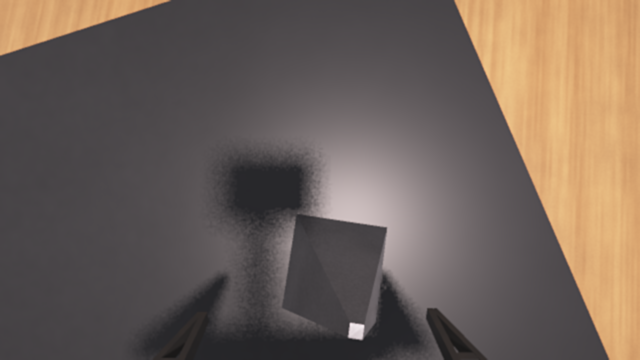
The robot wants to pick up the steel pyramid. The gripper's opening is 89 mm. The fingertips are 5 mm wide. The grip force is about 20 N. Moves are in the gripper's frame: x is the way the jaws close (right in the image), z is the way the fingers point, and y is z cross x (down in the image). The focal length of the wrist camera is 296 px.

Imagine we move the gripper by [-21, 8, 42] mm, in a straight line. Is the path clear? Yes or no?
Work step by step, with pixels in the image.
Path of the gripper's tip: [317, 315] to [278, 268]
Height above the table: 63 mm to 21 mm
After 32 mm, a finger hits the steel pyramid at [378, 275].
Answer: No
